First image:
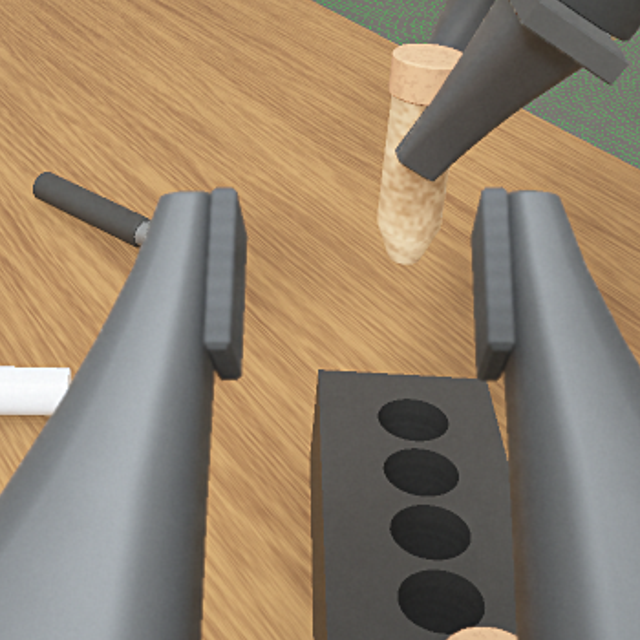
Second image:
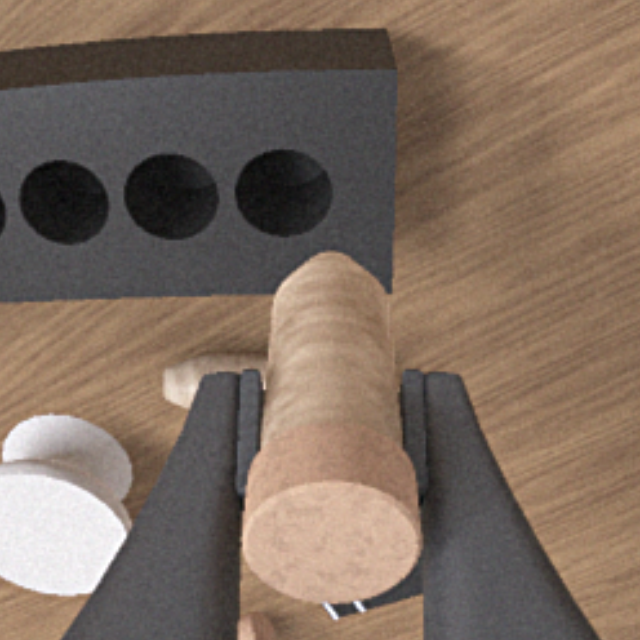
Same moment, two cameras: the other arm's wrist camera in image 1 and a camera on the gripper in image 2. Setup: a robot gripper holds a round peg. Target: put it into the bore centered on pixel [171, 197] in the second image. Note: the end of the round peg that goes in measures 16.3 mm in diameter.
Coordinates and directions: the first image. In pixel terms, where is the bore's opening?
[421, 471]
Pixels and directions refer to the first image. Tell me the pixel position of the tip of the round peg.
[404, 256]
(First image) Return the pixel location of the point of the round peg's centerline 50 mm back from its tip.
[429, 70]
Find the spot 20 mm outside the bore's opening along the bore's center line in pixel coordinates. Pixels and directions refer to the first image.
[431, 406]
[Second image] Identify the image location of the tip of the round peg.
[331, 276]
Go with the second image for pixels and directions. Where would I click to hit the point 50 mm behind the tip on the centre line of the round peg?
[331, 522]
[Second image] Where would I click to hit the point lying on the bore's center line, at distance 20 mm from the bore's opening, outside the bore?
[154, 245]
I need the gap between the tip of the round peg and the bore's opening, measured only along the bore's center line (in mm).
44 mm
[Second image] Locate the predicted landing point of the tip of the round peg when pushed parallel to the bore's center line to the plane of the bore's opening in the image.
[330, 160]
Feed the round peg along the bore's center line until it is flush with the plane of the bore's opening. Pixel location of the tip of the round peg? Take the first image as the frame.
[385, 398]
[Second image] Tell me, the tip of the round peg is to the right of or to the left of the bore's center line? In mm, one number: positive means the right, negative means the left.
+29
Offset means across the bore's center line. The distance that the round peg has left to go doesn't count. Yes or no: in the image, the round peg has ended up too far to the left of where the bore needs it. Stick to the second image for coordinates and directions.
No
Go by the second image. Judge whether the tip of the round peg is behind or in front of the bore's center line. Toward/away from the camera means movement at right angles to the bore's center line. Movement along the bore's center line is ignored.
in front
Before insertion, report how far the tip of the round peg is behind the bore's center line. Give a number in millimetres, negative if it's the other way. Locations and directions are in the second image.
-14
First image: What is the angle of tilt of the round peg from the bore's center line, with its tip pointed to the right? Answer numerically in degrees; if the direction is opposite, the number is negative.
0
